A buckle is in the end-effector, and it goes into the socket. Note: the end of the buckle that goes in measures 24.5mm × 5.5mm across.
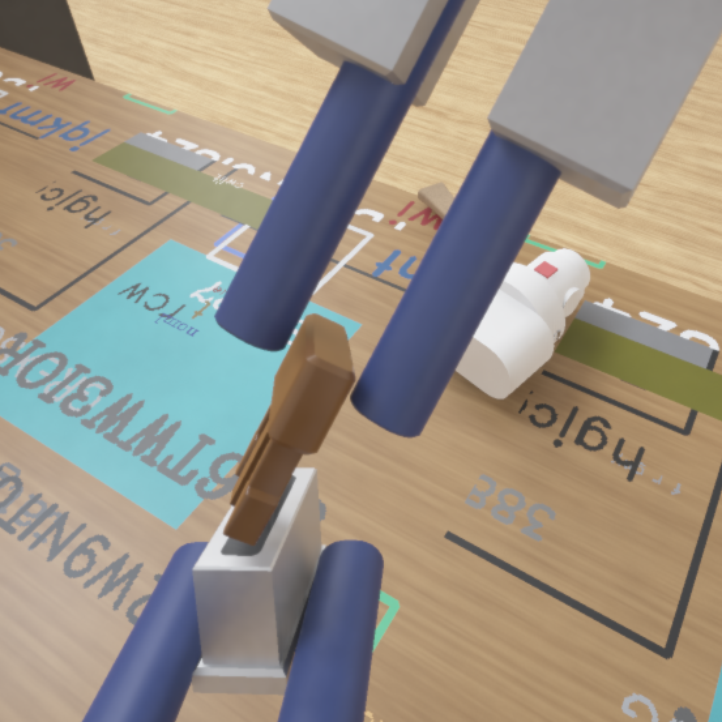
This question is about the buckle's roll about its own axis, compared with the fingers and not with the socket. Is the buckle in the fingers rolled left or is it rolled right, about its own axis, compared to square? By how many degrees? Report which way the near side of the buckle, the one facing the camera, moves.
right, 27°
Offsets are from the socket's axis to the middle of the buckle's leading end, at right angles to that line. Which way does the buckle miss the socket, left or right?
left
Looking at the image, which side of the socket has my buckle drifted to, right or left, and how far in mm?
Left, 3 mm
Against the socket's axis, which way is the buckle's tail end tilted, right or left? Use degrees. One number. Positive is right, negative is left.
30
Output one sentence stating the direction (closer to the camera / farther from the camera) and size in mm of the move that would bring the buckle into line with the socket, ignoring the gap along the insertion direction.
Move it 8 mm farther from the camera.
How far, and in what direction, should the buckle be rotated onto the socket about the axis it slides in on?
13 degrees clockwise
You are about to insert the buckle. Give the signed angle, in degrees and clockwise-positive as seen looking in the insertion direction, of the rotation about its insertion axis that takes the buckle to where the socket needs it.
+13°
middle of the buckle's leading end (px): [244, 504]
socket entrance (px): [261, 511]
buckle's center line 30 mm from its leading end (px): [324, 352]
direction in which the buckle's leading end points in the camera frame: [-0.47, 0.88, 0.07]
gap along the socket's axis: 6 mm
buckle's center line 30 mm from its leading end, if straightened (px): [229, 338]
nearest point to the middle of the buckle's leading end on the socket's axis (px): [259, 479]
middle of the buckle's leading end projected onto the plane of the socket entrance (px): [247, 538]
